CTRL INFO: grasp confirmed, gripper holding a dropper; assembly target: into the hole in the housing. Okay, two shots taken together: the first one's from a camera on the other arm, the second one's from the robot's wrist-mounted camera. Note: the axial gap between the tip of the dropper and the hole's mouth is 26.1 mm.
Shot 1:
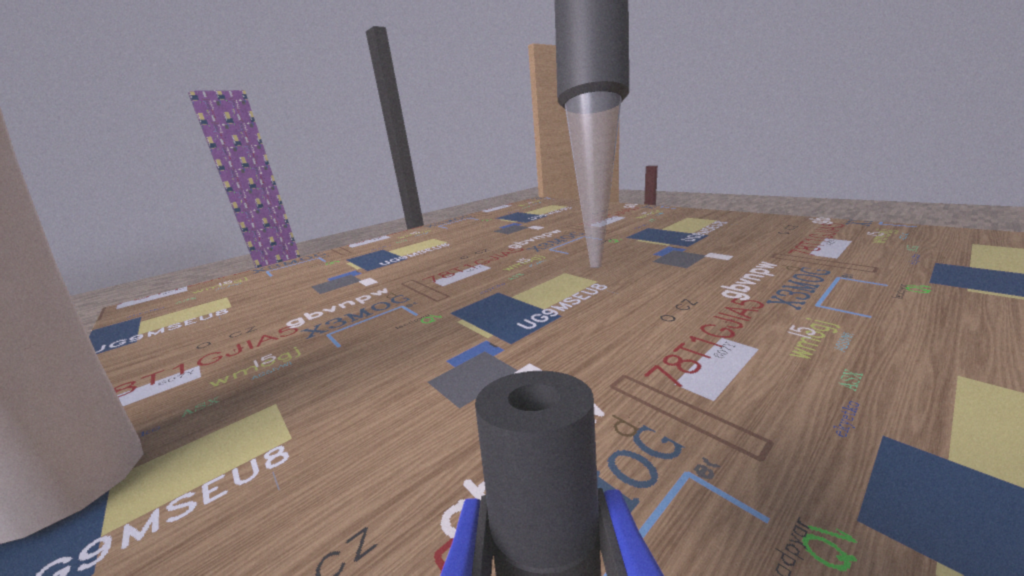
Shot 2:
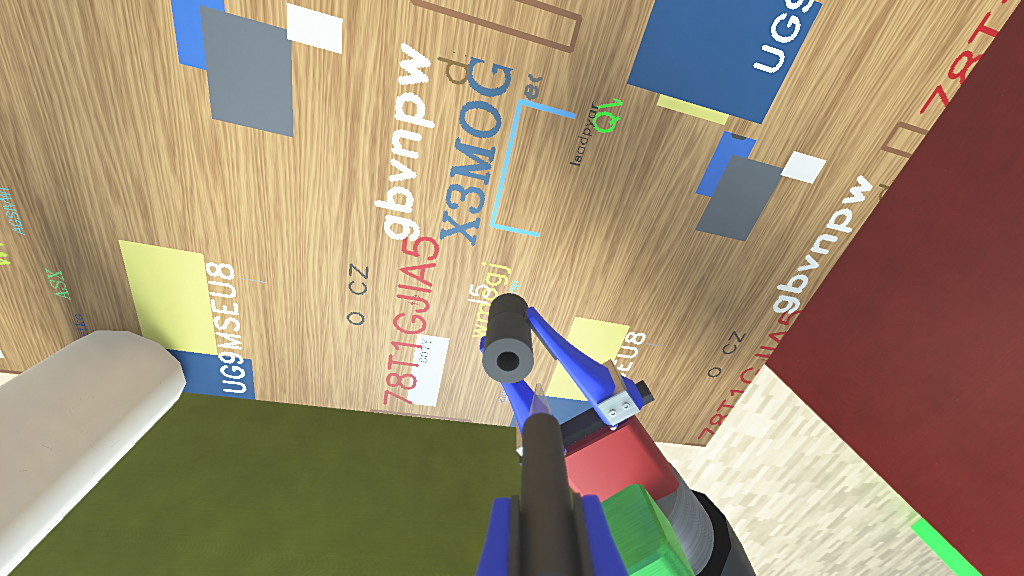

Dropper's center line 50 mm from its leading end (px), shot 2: [544, 477]

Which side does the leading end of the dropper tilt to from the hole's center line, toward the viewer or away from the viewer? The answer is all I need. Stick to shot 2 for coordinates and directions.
Away

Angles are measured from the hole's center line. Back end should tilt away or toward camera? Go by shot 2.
away
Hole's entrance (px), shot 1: [533, 396]
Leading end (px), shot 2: [538, 385]
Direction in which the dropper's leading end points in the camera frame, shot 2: [0.04, -0.23, 0.97]
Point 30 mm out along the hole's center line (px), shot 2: [507, 403]
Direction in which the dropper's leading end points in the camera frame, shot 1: [0.04, 0.99, 0.10]

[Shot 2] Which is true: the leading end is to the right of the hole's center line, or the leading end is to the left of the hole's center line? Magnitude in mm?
Right, 12.4 mm

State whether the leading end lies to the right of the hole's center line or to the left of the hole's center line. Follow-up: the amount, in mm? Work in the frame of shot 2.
Right, 12.4 mm

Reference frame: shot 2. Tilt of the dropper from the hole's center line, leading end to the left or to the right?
Right

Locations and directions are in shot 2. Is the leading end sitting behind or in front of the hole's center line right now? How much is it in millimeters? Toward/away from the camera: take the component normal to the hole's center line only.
In front, 4.8 mm
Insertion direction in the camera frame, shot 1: [0.09, 0.97, 0.22]
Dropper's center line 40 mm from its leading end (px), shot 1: [591, 30]
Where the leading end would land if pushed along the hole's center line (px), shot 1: [601, 398]
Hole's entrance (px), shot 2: [508, 361]
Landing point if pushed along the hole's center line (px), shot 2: [534, 351]
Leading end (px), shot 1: [596, 267]
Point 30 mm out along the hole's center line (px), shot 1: [521, 249]

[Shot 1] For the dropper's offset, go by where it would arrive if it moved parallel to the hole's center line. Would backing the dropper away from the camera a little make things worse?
No
